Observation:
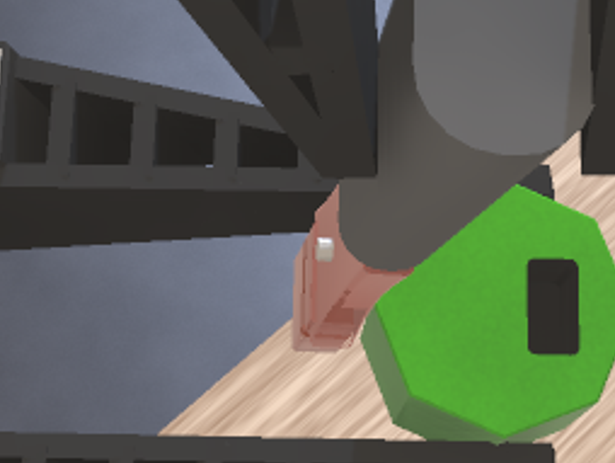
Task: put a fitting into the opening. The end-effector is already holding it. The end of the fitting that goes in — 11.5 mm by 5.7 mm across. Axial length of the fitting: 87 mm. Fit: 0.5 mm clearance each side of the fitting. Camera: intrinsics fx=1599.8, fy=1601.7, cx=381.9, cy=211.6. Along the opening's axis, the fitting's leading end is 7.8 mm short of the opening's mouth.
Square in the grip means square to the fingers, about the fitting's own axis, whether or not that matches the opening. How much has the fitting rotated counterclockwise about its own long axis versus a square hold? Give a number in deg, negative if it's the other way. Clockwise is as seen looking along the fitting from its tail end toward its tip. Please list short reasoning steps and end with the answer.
Across its tip, its midline runs from (293, 304) to (338, 307)
Square in the fingers, that would run from (293, 304) to (338, 306)
So it's rolled about 1° clockwise
Answer: -1
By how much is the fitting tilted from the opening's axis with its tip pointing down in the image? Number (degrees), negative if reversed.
1
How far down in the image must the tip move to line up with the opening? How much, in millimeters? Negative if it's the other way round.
-2.2
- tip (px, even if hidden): (315, 305)
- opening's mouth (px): (553, 306)
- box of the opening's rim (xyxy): [527, 257, 579, 356]
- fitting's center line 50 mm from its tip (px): (398, 178)
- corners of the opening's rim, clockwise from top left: (527, 257), (578, 259), (579, 356), (527, 354)
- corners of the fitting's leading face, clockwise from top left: (295, 259), (339, 262), (336, 352), (291, 349)
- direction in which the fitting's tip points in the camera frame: [-0.19, 0.28, 0.94]
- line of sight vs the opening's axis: 16°
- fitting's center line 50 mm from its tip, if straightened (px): (336, 182)
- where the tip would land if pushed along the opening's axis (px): (313, 319)
